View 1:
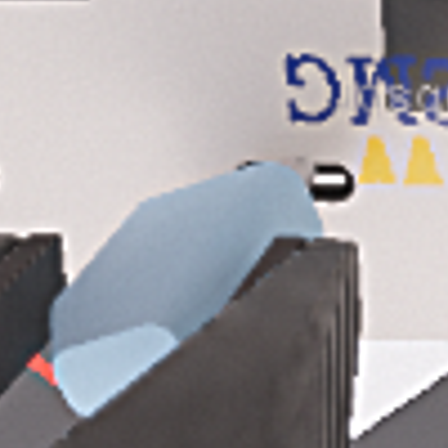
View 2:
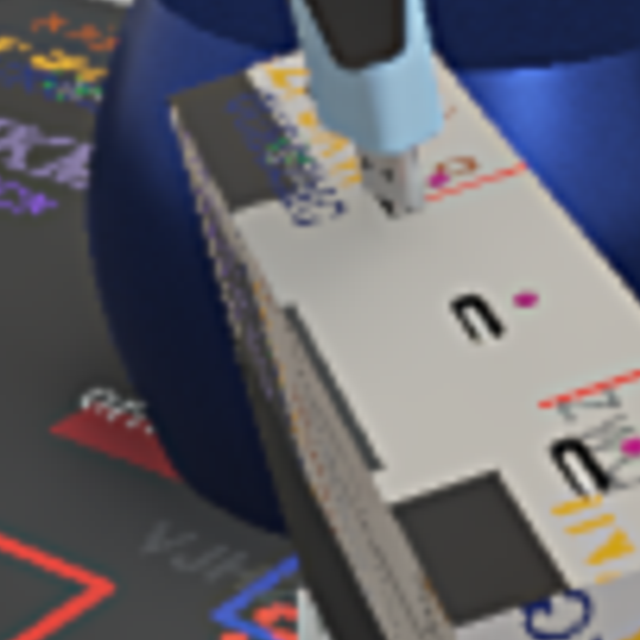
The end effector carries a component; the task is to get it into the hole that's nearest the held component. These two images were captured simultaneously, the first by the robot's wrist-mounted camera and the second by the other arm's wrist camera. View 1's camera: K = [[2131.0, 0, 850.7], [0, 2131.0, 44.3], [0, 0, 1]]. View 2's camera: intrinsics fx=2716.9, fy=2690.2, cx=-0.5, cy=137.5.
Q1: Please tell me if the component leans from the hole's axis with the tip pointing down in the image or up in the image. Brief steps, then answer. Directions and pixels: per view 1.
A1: Tip at (260, 183)
20 mm back along its center line: (162, 315)
If it were straight, that would be at (158, 301)
The difference has a component of 14.3 px down in the image
At about 15.44 px/mm, that's 14.3 / 15.44 = 0.9 mm
Its back end leans asin(0.9 / 20) = 3° that way, so its tip points up in the image
=> Up
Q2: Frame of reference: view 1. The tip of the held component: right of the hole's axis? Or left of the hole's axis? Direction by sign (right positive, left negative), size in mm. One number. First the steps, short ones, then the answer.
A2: Tip at (260, 183), hole at (293, 182)
Gap along the axis ≈ 1.0 mm
Pushed straight in, it lands at (265, 178)
Its miss has a component of 27.9 px left
Scale that way ≈ 14.27 px/mm
Offset = 27.9 / 14.27 = 2.0 mm
=> -2.0
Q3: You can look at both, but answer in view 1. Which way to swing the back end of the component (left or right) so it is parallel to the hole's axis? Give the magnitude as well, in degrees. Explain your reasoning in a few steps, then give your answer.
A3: Tip at (260, 183)
20 mm back along its center line: (162, 315)
If it were straight, that would be at (158, 301)
The difference has a component of 2.4 px right
At about 16.46 px/mm, that's 2.4 / 16.46 = 0.1 mm
Its back end leans asin(0.1 / 20) = 0° that way
=> 0 degrees
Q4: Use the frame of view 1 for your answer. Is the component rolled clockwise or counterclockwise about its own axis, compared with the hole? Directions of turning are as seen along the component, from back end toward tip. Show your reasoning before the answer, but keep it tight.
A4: Across its tip, its midline runs from (253, 167) to (268, 199)
Matched to the hole, that would run from (259, 166) to (262, 200)
So it's rolled about 19° counterclockwise
=> Counterclockwise
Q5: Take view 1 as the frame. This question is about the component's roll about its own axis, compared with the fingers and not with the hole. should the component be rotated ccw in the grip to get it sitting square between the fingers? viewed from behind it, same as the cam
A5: no
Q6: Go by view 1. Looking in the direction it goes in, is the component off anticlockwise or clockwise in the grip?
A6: anticlockwise
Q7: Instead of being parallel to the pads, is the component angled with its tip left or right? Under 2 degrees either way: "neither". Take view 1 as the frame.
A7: neither
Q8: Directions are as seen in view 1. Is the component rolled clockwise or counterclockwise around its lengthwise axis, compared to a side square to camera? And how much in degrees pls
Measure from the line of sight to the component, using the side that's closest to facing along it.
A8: Clockwise, 33 degrees
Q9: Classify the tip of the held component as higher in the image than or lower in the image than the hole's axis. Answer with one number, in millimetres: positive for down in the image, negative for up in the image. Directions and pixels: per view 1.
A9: -0.3
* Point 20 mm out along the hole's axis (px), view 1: (197, 299)
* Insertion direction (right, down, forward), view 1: [0.04, -0.29, 0.96]
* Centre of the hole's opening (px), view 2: (394, 196)
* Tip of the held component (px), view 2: (395, 196)
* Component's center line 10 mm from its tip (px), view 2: (374, 97)
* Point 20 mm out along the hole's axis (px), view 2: (343, 0)
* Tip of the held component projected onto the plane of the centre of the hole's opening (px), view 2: (397, 206)
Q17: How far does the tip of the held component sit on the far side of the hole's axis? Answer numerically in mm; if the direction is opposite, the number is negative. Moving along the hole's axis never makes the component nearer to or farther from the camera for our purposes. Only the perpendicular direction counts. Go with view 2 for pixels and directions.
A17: -2.0
